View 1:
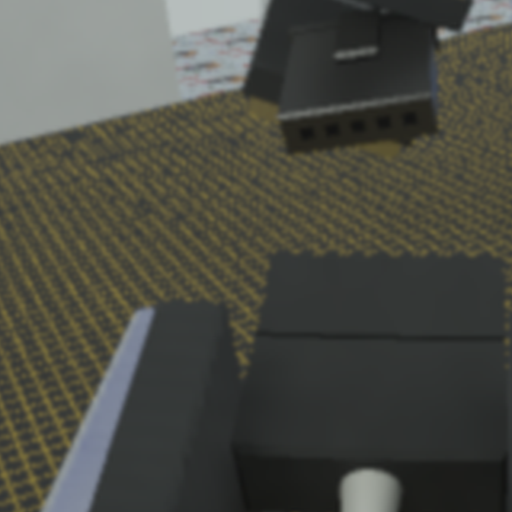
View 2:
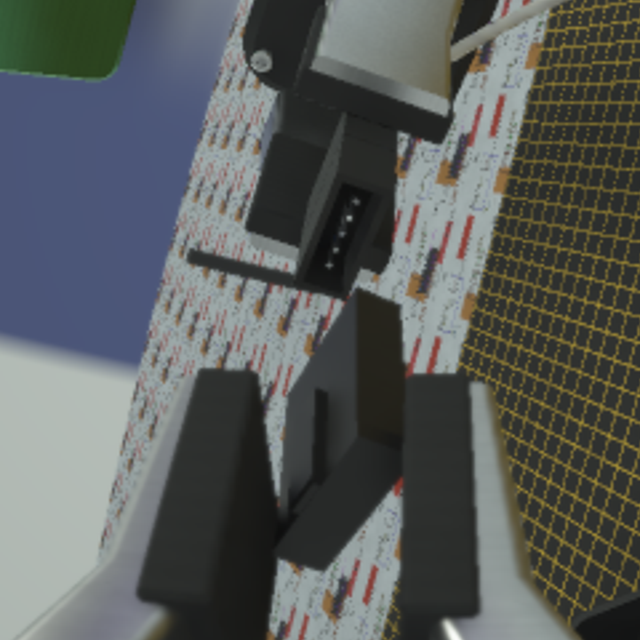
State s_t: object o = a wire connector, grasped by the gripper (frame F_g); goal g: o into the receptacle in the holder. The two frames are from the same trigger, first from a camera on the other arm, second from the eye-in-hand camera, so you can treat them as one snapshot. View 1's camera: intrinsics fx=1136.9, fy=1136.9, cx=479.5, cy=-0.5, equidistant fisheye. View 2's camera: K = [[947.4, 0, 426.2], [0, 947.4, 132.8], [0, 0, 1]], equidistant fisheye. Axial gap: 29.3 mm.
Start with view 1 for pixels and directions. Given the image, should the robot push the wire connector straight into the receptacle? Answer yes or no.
No. Swing the wire connector's rear end 2.8° to the right and 3.1° nearer to the camera, pivoting on its leading end. Twist it 8.1° anticlockwise, as seen from its rear end. Move the wire connector 5 mm to the right and 1 mm nearer to the camera. Then slide it straight in.
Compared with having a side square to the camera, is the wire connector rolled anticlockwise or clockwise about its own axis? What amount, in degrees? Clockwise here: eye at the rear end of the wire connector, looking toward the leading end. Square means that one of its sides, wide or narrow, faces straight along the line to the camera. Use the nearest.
Clockwise, 14.8°
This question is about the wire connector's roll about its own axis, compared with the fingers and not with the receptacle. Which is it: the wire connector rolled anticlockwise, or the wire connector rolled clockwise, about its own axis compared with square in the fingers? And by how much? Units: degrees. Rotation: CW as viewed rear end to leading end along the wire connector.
Clockwise, 29.1°
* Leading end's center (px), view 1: (358, 126)
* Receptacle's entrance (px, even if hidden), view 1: (390, 290)
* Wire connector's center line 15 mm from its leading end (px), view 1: (362, 67)
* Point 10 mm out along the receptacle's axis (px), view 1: (396, 225)
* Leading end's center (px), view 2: (341, 350)
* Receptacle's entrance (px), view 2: (341, 240)
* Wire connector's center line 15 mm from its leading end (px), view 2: (340, 442)
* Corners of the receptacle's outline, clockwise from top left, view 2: (342, 181), (383, 195), (341, 293), (302, 281)
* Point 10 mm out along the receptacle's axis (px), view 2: (335, 282)
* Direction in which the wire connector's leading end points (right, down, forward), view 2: [-0.06, -0.44, 0.89]
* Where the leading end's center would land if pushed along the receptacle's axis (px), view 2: (357, 210)
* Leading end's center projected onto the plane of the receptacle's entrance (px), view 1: (330, 293)
